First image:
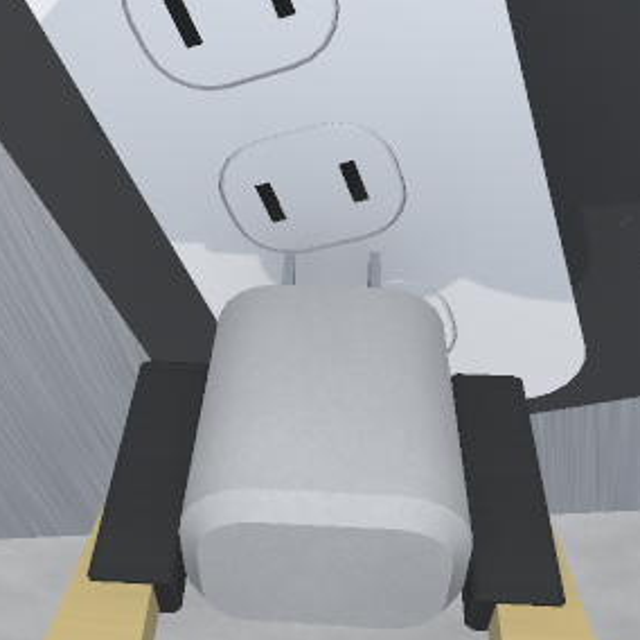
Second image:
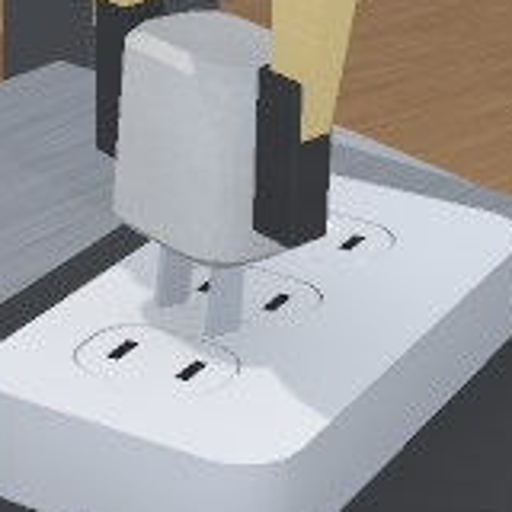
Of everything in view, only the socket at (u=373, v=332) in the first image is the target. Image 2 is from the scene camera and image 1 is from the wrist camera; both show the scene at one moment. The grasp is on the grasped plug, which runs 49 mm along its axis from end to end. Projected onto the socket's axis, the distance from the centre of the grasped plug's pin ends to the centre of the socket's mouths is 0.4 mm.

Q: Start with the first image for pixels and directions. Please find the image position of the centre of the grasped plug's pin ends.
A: [332, 265]

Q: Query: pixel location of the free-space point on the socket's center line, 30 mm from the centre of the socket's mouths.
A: [374, 498]

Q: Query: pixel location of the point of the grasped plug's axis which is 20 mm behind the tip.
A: [329, 363]

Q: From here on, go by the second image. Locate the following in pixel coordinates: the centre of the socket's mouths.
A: [156, 360]

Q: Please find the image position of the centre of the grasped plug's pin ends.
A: [196, 318]

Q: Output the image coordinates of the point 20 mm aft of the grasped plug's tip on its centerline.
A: [206, 208]

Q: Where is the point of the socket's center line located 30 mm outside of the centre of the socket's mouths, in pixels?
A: [163, 188]

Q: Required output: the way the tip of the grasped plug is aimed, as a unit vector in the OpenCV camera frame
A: [-0.04, 0.91, 0.40]

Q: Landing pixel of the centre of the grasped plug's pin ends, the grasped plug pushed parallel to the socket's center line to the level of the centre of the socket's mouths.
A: [196, 320]

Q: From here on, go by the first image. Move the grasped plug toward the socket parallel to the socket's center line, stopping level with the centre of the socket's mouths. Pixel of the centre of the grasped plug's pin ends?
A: [332, 263]

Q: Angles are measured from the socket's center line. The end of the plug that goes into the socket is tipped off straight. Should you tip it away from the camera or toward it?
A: toward

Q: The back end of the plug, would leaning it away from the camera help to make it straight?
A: Yes

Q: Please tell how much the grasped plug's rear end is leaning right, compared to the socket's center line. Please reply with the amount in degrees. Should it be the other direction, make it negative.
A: 1

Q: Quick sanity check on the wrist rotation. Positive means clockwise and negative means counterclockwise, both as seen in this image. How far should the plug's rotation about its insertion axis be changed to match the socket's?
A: -20°

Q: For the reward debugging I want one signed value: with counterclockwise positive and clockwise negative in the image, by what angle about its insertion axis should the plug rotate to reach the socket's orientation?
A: 20°

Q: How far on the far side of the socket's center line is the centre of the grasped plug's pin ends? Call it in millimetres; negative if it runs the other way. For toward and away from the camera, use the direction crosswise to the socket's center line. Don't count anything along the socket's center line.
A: -14.8

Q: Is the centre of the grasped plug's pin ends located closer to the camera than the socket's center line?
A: yes

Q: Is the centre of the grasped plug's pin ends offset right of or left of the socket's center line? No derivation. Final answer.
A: left

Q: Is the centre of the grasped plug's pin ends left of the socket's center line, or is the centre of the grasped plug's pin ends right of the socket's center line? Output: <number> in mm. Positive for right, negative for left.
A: -6.9

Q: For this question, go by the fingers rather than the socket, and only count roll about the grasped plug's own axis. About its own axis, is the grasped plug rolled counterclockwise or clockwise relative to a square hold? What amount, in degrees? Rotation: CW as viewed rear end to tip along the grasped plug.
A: 0 degrees

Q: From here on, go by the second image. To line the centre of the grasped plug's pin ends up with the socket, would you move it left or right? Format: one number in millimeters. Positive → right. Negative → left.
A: -6.2

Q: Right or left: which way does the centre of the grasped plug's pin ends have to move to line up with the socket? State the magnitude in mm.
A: 6.2 mm left
